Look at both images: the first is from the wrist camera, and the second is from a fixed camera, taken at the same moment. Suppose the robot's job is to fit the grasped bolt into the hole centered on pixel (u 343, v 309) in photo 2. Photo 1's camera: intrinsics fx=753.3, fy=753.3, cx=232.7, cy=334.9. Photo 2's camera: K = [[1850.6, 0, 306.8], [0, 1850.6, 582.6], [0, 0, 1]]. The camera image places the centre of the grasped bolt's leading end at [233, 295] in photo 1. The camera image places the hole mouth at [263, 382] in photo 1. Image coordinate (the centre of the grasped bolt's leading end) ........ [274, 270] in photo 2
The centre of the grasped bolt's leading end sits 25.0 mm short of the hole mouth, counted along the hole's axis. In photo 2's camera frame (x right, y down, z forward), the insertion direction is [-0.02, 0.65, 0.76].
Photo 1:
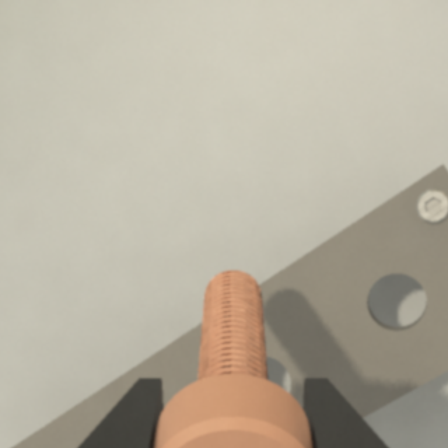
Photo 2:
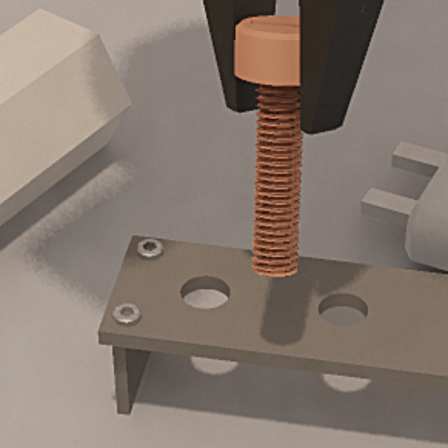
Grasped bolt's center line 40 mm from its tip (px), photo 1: [233, 433]
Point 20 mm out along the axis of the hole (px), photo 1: [241, 412]
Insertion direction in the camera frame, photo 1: [0.24, -0.22, 0.95]
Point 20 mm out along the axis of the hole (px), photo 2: [346, 240]
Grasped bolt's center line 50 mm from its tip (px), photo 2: [283, 28]
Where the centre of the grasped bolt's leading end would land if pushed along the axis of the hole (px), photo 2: [273, 357]
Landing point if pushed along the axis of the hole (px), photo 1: [263, 274]
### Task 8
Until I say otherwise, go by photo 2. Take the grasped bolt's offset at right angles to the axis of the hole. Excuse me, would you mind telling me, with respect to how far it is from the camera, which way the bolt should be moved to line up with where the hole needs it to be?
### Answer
Farther from the camera
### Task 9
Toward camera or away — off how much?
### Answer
16.8 mm toward the camera.
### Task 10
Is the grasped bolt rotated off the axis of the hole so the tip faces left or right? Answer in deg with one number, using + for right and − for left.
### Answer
-0.9
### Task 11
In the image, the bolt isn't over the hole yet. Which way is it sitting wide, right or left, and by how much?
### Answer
Left, 15.3 mm
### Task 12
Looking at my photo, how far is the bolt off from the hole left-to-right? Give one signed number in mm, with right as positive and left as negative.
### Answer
-15.3 mm
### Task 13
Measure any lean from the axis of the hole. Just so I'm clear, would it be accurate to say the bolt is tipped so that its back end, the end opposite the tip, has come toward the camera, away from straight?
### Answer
No
